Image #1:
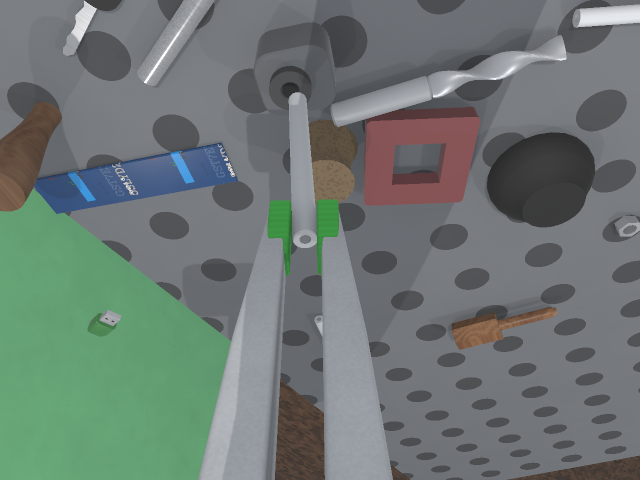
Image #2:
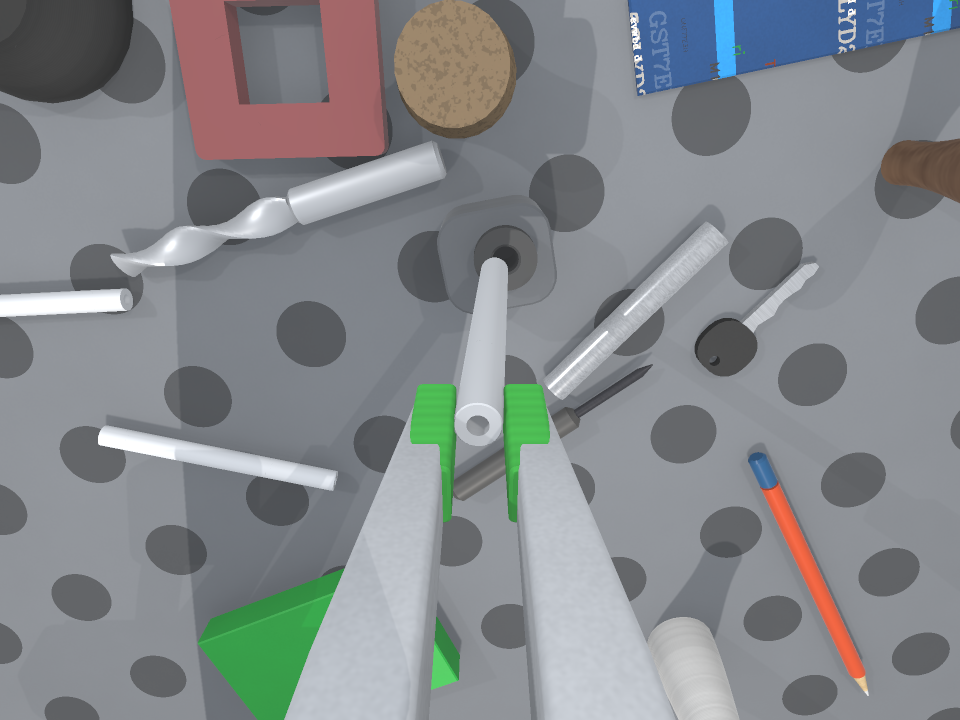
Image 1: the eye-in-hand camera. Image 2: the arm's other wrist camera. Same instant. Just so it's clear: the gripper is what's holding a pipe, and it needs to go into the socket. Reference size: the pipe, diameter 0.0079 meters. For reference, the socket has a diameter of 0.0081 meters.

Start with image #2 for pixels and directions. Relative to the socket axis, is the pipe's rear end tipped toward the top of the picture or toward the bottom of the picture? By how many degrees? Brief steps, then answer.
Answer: Tip at (494, 270)
50 mm back along its center line: (487, 332)
If it were straight, that would be at (499, 321)
The difference has a component of 11.3 px toward the bottom of the picture
At about 4.4 px/mm, that's 11.3 / 4.4 = 2.6 mm
Its rear end leans asin(2.6 / 50) = 3° that way, so its tip points toward the top of the picture
So: Down, 3°

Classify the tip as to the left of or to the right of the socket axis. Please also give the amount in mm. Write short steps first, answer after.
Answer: Tip at (494, 270), socket at (505, 259)
Gap along the axis ≈ 10.3 mm
Pushed straight in, it lands at (493, 263)
Its miss has a component of 11.8 px left
Scale that way ≈ 3.26 px/mm
Offset = 11.8 / 3.26 = 3.6 mm
So: Left, 3.6 mm

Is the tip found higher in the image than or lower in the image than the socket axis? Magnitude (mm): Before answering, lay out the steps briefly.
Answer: Tip at (494, 270), socket at (505, 259)
Gap along the axis ≈ 10.3 mm
Pushed straight in, it lands at (493, 263)
Its miss has a component of 3.6 px toward the bottom of the picture
Scale that way ≈ 3.23 px/mm
Offset = 3.6 / 3.23 = 1.1 mm
So: Lower, 1.1 mm

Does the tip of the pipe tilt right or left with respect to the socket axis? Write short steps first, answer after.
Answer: Tip at (494, 270)
50 mm back along its center line: (487, 332)
If it were straight, that would be at (499, 321)
The difference has a component of 11.6 px left
At about 4.61 px/mm, that's 11.6 / 4.61 = 2.5 mm
Its rear end leans asin(2.5 / 50) = 3° that way, so its tip points right
So: Right
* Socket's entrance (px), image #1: (290, 91)
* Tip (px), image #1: (297, 100)
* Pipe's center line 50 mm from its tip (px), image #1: (301, 164)
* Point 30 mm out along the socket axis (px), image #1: (288, 127)
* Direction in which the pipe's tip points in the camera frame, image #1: [-0.06, -0.68, 0.73]
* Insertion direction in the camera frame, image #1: [-0.01, -0.72, 0.70]
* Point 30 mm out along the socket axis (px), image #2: (510, 283)
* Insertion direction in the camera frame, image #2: [0.00, -0.35, 0.94]
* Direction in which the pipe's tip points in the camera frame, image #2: [0.05, -0.40, 0.91]
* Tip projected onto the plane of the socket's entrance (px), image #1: (298, 88)
